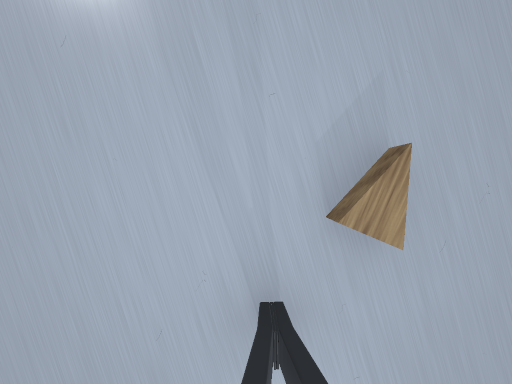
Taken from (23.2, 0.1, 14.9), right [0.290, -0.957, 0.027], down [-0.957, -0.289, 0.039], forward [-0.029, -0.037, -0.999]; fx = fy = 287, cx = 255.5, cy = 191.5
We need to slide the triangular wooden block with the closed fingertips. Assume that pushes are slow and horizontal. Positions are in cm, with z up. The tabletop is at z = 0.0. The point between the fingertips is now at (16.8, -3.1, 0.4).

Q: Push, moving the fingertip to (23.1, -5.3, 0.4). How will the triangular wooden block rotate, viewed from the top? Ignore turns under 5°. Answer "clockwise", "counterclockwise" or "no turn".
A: clockwise
